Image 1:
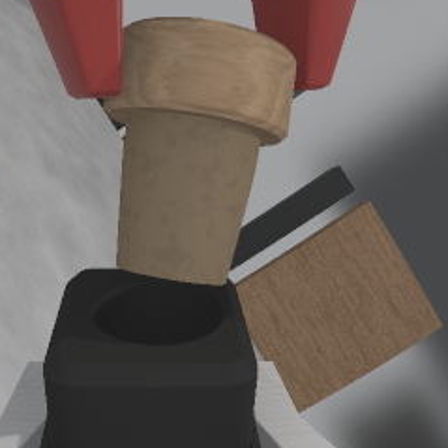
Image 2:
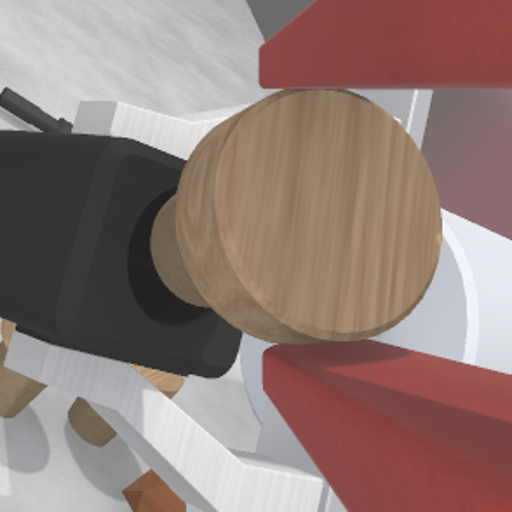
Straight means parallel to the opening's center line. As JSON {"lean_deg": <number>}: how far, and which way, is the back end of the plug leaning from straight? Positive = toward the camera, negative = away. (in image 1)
{"lean_deg": -19.9}

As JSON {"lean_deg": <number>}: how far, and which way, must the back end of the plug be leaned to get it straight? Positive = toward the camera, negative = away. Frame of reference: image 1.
{"lean_deg": 19.9}

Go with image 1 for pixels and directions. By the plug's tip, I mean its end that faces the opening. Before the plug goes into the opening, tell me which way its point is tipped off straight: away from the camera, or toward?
Toward

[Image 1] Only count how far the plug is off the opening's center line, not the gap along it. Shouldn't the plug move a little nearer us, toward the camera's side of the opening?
Yes

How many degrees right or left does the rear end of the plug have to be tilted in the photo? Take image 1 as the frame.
8.7° left.

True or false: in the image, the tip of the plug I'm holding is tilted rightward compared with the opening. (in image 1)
False

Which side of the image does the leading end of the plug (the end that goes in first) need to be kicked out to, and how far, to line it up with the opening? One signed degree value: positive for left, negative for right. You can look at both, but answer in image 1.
-8.7°

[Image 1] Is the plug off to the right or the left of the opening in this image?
The right

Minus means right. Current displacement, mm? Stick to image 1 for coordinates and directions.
-2 mm
